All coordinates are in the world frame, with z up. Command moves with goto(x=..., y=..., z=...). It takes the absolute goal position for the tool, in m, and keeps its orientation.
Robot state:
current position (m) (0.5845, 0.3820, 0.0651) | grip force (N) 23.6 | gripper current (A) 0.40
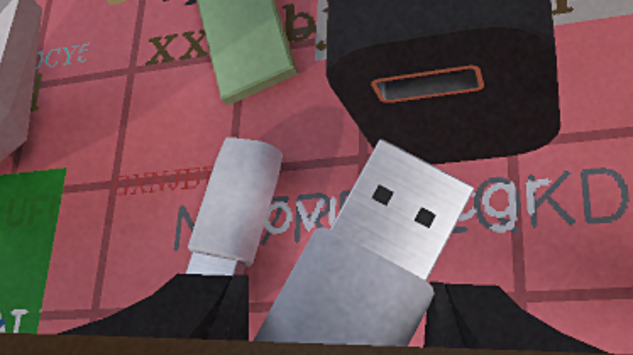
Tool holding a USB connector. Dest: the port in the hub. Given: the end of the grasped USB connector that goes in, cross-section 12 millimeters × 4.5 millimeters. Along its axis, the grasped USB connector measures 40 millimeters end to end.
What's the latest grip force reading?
23.6 N
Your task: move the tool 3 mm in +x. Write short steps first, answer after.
Now at (0.5845, 0.3820, 0.0651)
Move by (0.0030, 0.0000, 0.0000)
x: 0.5845 + 0.0030 = 0.5875
y: 0.3820 + 0.0000 = 0.3820
z: 0.0651 + 0.0000 = 0.0651
=> goto(x=0.5875, y=0.3820, z=0.0651)
